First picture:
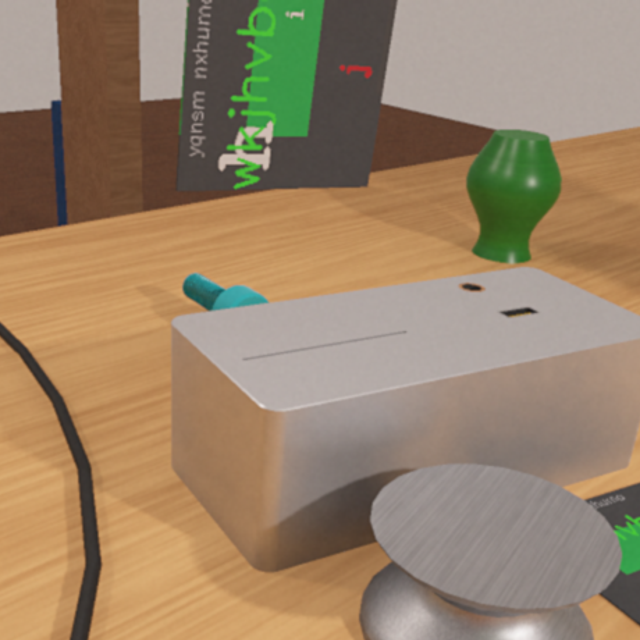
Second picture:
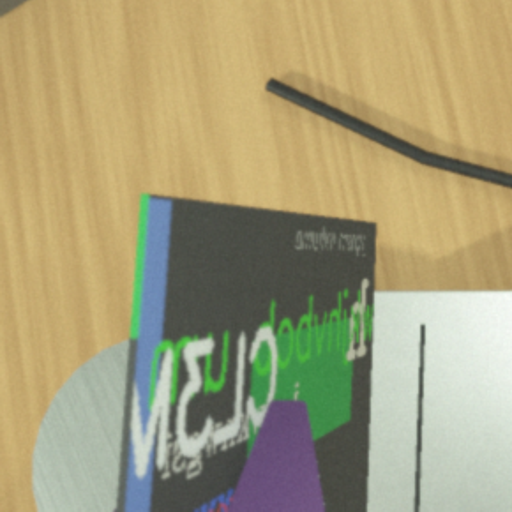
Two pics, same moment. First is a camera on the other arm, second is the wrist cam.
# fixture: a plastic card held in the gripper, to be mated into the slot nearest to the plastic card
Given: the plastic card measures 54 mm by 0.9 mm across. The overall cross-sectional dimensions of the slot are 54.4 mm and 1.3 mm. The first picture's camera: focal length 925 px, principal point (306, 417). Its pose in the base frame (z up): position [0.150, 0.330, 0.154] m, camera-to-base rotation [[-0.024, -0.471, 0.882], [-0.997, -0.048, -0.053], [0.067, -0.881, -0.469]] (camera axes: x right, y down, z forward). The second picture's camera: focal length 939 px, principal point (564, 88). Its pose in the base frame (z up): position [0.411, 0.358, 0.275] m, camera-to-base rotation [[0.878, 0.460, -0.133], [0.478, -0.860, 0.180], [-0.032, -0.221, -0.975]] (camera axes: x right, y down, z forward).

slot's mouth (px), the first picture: (328, 345)
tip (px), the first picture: (277, 189)
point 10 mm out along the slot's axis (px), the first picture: (331, 312)
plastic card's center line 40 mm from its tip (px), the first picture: (296, 16)
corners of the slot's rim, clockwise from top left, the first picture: (244, 358), (402, 331), (404, 332), (246, 360)
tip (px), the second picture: (369, 370)
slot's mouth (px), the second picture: (418, 447)
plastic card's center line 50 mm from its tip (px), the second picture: (266, 416)
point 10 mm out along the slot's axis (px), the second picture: (410, 454)
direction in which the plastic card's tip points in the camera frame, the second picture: [0.07, 0.17, 0.98]
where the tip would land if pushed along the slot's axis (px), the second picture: (416, 356)
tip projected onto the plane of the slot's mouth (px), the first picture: (268, 357)
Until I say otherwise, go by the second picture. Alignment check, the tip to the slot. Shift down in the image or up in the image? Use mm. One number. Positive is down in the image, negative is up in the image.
+20.0
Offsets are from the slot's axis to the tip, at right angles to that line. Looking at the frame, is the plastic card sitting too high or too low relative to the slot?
Too high
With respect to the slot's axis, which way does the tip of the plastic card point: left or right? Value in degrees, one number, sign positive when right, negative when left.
+2
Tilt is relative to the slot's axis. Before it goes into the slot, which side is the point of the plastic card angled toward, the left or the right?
It's angled toward the right.
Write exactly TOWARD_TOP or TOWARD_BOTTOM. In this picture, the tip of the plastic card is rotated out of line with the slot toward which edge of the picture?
TOWARD_TOP
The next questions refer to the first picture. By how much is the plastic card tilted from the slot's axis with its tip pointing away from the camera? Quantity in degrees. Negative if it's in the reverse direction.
0
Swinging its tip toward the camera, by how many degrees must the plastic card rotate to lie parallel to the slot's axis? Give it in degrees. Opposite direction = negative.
0
